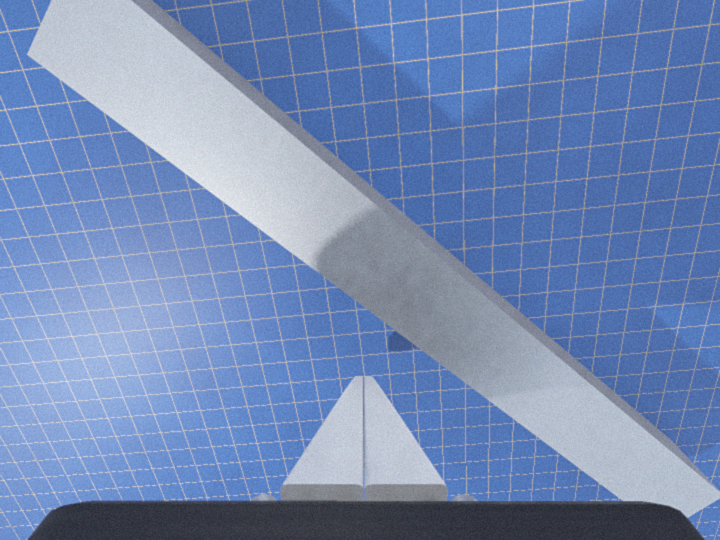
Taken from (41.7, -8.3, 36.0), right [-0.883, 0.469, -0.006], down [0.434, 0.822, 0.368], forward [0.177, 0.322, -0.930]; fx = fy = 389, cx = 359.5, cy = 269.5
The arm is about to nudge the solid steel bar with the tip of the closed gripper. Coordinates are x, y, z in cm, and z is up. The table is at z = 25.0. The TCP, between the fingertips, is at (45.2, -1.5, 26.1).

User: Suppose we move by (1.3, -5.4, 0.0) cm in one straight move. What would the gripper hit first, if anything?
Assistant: Nothing
